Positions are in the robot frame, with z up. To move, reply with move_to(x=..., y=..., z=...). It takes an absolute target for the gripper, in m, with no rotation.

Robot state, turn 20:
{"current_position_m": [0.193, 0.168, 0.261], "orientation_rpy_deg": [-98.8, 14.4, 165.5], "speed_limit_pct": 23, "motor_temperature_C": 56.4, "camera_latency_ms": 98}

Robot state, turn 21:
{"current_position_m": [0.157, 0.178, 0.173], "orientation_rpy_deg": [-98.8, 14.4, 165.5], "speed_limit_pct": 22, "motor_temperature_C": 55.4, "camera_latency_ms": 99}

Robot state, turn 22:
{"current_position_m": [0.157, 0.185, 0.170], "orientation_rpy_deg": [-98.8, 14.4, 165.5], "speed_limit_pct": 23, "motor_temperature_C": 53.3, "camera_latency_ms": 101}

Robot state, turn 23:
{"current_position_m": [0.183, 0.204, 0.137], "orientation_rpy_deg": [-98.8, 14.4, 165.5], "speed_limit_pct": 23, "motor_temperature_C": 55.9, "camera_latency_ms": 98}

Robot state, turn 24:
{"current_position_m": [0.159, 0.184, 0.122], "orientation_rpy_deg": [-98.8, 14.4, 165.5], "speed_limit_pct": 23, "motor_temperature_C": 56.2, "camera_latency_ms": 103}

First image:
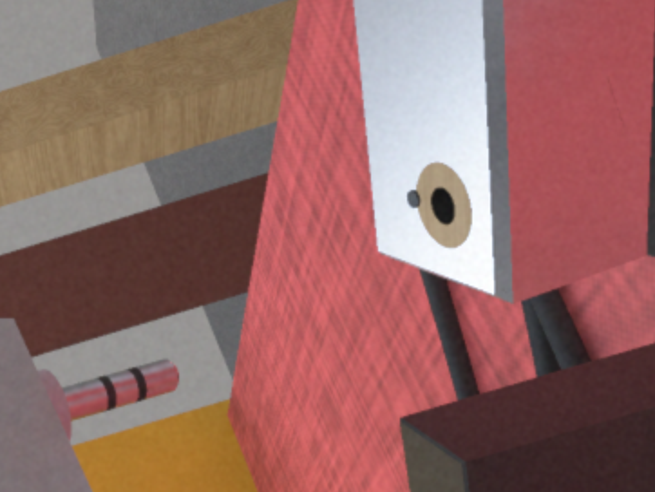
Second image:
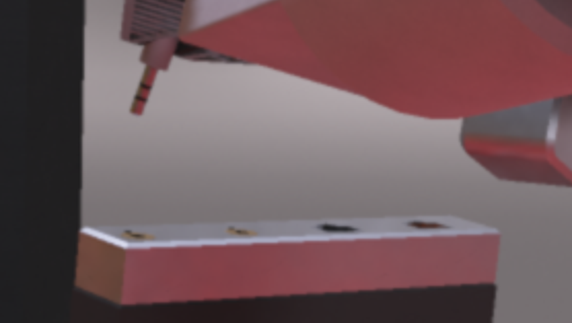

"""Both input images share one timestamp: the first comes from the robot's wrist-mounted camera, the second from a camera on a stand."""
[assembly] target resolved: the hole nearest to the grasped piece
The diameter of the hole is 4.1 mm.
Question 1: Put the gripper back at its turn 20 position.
move_to(x=0.193, y=0.168, z=0.261)
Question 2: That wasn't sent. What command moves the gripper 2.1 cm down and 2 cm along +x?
move_to(x=0.179, y=0.184, z=0.101)
